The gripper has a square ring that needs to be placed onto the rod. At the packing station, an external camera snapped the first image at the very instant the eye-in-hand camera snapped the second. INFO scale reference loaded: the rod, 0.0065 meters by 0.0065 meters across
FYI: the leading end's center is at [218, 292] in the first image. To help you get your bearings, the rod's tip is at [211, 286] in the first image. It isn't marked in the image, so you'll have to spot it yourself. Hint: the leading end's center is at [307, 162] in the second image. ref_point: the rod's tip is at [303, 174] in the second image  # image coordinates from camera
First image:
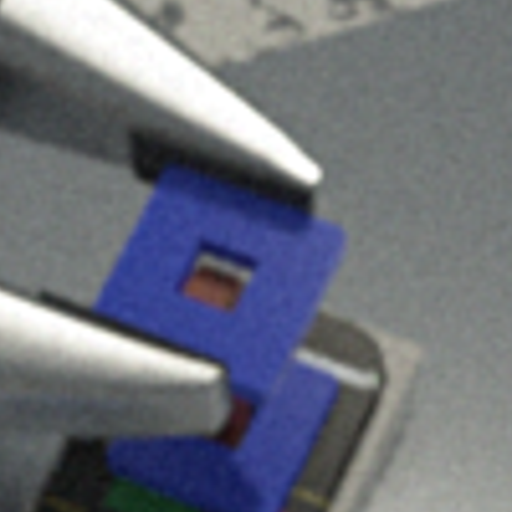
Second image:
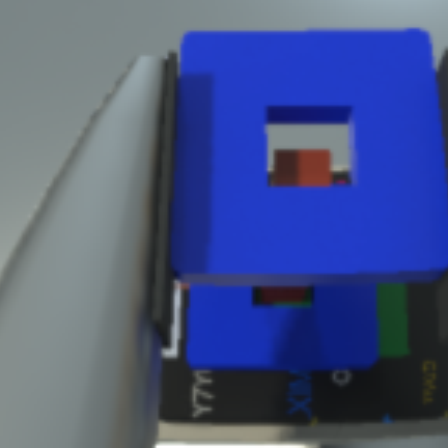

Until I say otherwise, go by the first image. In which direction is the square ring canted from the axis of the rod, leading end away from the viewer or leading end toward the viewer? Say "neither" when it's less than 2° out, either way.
neither

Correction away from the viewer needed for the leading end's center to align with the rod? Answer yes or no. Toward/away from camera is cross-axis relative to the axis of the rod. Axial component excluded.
yes

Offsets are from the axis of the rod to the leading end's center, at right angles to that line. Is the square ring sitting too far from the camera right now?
No

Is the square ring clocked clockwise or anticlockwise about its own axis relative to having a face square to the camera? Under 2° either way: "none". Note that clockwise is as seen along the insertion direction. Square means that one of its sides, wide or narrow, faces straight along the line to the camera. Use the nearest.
clockwise

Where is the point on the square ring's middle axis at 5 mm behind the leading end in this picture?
[217, 276]

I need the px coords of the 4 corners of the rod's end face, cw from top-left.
[200, 261], [240, 276], [222, 311], [182, 296]

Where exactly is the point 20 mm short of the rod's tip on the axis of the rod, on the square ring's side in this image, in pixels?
[205, 221]

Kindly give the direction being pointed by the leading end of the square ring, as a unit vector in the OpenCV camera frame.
[0.12, 0.50, 0.86]

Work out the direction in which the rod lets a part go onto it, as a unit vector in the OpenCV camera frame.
[0.12, 0.50, 0.86]

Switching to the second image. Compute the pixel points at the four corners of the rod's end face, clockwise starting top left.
[274, 149], [330, 148], [332, 200], [274, 201]

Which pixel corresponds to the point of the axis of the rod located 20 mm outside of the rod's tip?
[316, 99]

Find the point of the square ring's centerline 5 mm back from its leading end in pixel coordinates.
[310, 145]

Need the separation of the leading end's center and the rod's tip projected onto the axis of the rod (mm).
0.2

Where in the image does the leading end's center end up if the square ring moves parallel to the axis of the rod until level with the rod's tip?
[307, 163]

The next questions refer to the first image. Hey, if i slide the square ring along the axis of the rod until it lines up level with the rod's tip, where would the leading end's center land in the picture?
[218, 292]
